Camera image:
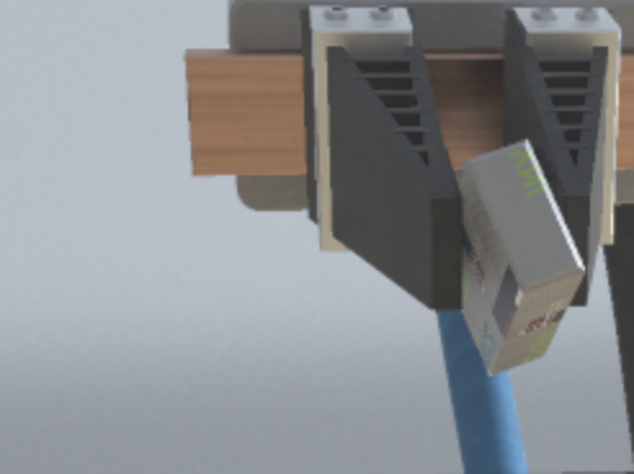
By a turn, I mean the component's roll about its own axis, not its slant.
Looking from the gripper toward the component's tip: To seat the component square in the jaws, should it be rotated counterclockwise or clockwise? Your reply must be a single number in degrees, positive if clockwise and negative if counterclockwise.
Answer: -19
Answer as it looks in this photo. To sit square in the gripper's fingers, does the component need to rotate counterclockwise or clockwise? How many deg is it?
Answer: 19° clockwise
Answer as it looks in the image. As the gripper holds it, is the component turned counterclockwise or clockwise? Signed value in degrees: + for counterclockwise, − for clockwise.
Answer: 19
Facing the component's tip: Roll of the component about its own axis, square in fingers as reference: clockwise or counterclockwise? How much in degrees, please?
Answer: 19° counterclockwise
